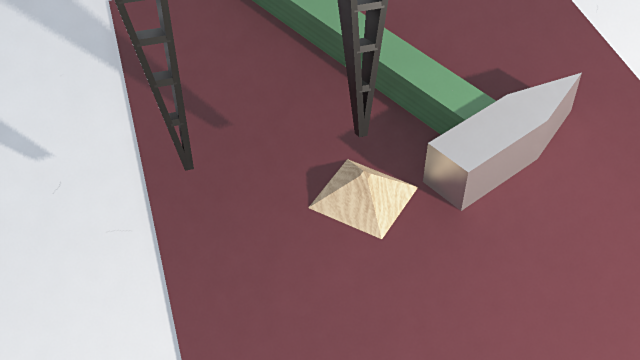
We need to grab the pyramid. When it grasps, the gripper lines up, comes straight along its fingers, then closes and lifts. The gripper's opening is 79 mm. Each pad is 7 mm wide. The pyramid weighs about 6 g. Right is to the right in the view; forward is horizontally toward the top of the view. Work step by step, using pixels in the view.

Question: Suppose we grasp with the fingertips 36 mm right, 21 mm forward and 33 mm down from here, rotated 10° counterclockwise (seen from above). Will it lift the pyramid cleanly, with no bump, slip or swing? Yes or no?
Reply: Open fingertips: (278, 195) and (415, 147)
Their height above the table: 7 mm
Way in: clear.
The fingers overlap it by 2 mm from their tips.
They meet a corner or a slope.
That's too steep for friction to hold.
Answer: No
